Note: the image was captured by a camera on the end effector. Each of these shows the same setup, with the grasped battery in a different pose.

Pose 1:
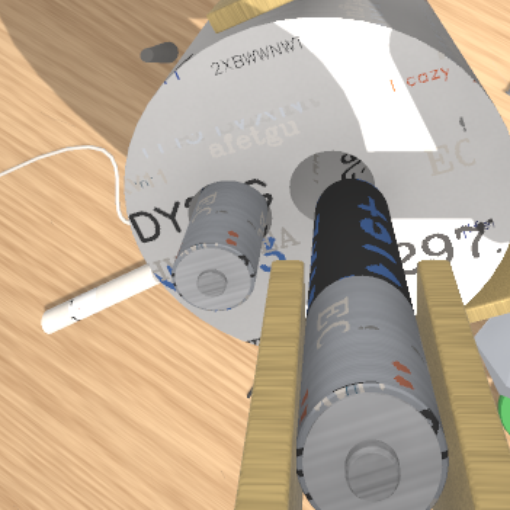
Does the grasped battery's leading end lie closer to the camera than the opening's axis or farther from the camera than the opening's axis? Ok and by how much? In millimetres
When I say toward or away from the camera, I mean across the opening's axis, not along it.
4 mm farther
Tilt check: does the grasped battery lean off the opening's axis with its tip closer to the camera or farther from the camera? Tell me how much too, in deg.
15° farther
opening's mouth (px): (332, 188)
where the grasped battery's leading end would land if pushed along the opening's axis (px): (351, 206)

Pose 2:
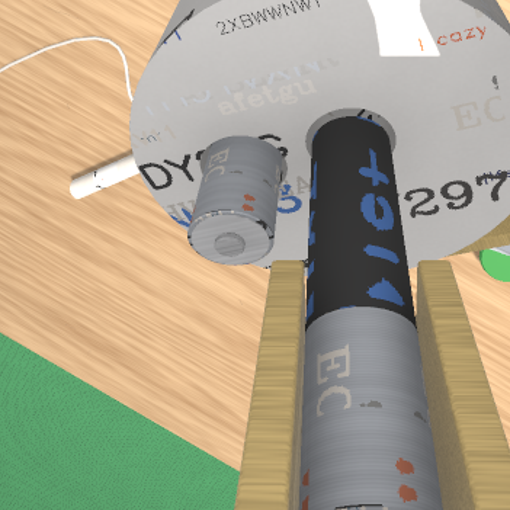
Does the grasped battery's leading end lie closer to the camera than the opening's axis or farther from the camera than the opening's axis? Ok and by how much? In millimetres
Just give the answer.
0 mm
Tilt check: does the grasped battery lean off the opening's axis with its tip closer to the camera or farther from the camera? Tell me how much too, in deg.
0°
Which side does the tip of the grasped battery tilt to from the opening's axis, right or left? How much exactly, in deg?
0°
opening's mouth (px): (350, 142)
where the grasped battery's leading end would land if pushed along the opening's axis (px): (350, 142)

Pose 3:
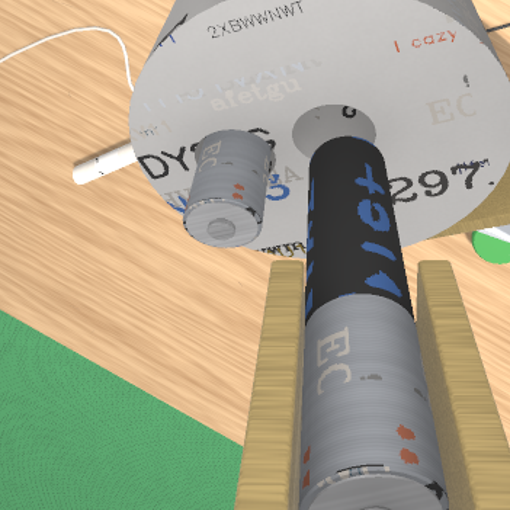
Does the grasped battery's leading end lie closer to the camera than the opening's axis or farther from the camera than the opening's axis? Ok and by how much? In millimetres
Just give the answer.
1 mm farther
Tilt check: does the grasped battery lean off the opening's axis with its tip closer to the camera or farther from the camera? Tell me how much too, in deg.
12° farther
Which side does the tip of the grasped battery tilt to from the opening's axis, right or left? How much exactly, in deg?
1° left
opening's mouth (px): (333, 135)
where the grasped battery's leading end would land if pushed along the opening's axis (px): (345, 139)

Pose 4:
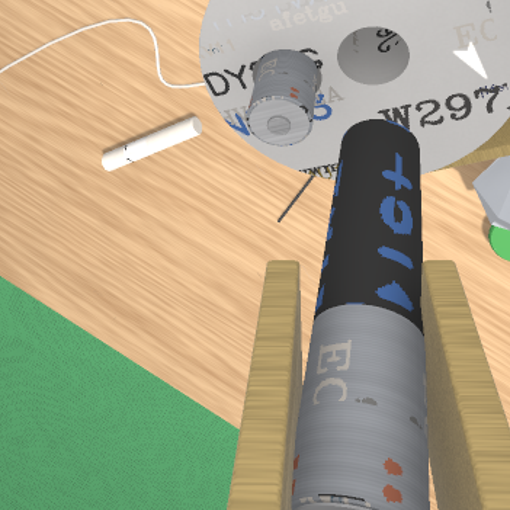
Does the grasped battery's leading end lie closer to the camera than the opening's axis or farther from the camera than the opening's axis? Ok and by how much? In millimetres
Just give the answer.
0 mm
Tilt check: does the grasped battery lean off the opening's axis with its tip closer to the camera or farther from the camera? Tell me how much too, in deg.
1° farther
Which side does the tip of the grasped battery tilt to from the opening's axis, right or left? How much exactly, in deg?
6° right
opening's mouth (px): (373, 56)
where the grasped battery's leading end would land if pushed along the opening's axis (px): (373, 56)

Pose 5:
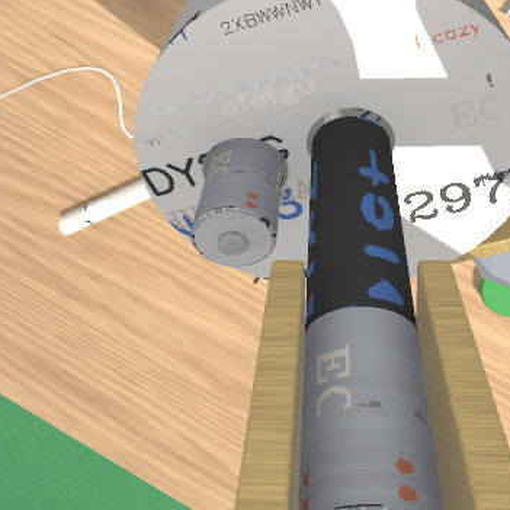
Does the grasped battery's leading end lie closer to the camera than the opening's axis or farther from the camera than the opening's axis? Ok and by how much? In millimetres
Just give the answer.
2 mm closer
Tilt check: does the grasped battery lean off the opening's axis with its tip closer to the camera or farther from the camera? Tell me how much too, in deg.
4° closer
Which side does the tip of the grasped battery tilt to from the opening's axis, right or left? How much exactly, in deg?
1° right
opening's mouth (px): (350, 143)
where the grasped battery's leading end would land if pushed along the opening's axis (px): (350, 136)

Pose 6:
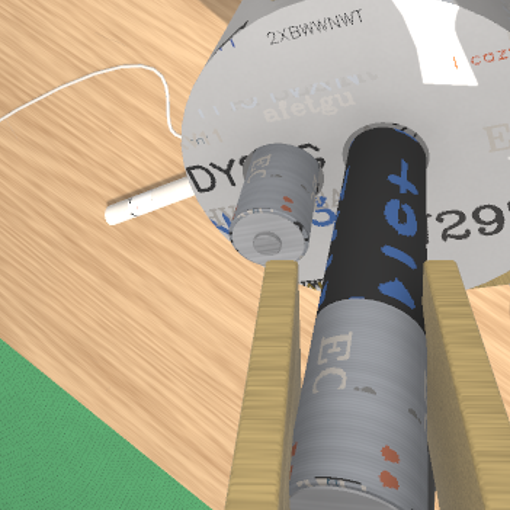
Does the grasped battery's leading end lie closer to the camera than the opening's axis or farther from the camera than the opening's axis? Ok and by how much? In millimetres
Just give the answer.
3 mm closer
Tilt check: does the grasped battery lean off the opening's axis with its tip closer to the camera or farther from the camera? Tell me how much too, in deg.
0°
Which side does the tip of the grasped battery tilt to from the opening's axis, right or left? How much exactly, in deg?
5° right
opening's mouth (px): (385, 157)
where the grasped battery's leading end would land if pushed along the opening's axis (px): (386, 145)

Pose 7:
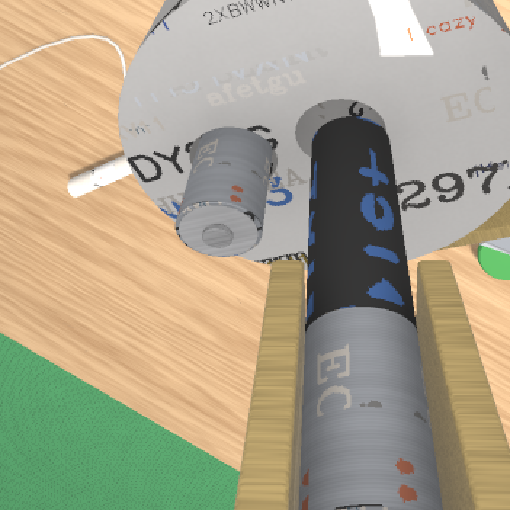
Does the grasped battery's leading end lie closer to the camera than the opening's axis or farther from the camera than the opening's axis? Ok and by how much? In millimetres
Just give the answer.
2 mm farther
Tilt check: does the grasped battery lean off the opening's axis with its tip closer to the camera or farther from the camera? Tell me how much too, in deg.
0°
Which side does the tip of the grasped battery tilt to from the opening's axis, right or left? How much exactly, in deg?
0°
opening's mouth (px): (340, 133)
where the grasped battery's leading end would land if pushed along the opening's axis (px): (350, 140)

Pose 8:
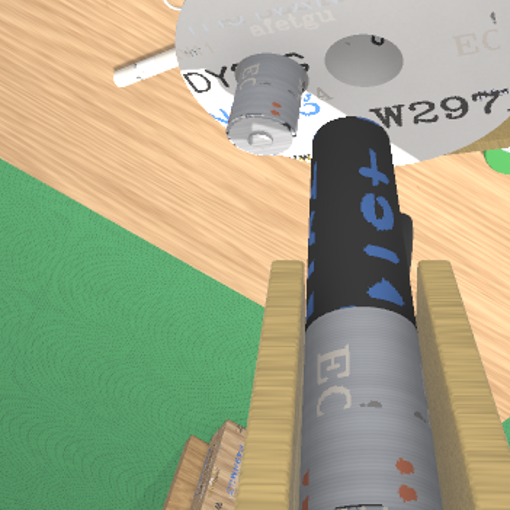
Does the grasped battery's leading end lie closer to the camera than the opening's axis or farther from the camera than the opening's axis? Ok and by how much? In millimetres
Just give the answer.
0 mm
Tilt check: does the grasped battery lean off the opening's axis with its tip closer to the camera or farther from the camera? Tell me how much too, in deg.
11° farther
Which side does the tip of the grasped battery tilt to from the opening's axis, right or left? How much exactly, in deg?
4° left
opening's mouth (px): (363, 62)
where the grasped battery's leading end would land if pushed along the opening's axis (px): (352, 62)
